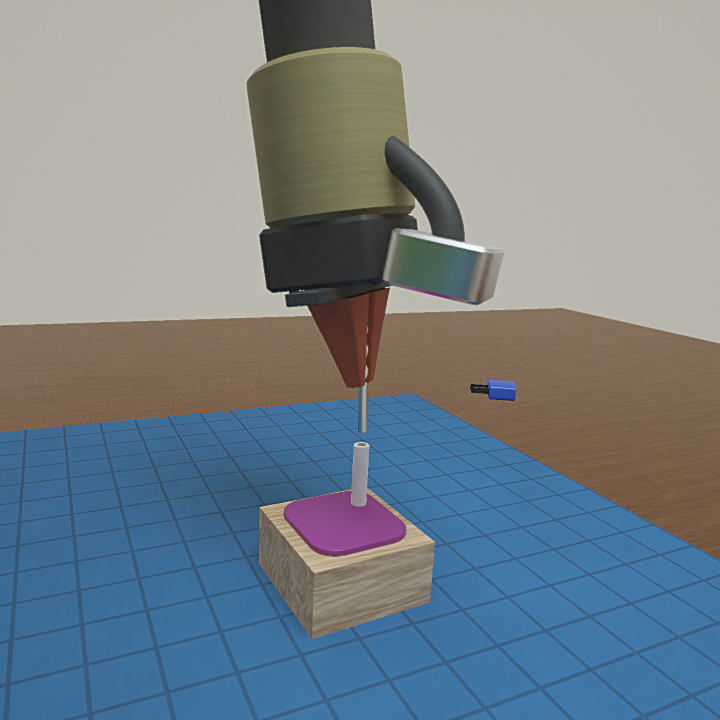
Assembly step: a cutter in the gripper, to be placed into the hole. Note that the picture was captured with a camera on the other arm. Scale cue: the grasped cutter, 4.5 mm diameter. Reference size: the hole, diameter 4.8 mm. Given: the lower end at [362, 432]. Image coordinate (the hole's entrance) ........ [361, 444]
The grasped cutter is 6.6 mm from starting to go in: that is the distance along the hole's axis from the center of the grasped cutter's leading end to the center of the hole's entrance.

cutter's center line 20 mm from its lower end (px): [362, 394]
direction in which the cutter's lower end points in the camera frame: [-0.02, 0.99, 0.10]
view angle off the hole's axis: 68.9 degrees
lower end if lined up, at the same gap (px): [362, 432]
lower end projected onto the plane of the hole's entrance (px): [361, 444]
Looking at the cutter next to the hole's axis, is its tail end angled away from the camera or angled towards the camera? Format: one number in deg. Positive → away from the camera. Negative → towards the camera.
7.8
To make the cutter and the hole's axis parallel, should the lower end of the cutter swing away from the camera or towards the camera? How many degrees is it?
away, 7.8 degrees
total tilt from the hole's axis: 8.1 degrees
